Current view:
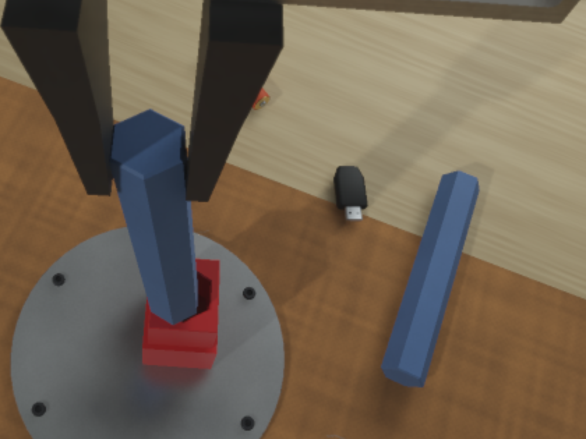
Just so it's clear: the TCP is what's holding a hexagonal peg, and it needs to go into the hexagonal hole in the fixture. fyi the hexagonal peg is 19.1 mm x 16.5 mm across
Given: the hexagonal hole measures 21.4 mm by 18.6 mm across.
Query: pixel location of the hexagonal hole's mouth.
[184, 293]
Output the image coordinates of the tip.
[174, 300]
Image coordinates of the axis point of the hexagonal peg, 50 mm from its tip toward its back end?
[164, 244]
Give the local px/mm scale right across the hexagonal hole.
2.7
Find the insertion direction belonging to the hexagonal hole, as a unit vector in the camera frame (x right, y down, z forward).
[-0.05, 0.46, 0.89]
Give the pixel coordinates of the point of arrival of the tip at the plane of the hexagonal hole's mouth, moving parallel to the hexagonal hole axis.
[174, 301]
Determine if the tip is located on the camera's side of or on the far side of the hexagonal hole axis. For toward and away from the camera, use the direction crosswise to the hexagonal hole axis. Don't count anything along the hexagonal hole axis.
camera's side
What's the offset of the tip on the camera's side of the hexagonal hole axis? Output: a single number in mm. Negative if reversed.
3.6
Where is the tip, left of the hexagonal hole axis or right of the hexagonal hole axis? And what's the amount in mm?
left, 3.4 mm
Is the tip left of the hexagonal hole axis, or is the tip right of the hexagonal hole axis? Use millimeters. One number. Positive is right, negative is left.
-3.4
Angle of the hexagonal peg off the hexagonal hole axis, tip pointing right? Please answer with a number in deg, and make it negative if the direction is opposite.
6
